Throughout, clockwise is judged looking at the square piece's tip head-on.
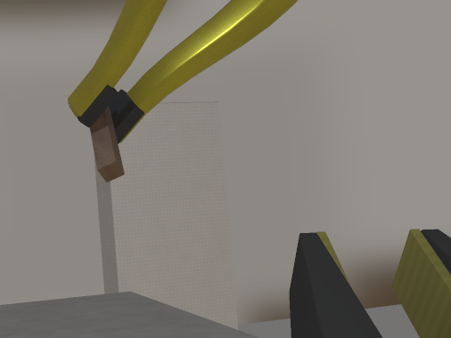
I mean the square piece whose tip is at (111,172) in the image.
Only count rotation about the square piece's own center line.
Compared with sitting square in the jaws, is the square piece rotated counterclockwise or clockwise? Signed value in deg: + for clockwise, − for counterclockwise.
+19
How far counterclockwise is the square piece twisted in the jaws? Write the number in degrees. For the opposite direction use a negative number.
-19
